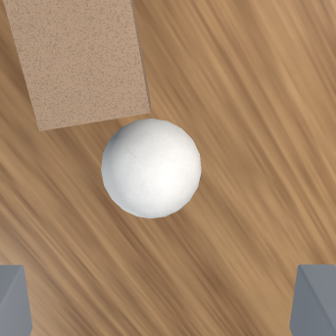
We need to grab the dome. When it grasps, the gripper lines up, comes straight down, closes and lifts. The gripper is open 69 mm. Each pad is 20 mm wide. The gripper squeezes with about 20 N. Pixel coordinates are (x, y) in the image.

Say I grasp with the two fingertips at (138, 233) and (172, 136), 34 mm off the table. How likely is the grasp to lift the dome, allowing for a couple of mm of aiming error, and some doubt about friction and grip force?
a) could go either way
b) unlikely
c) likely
b
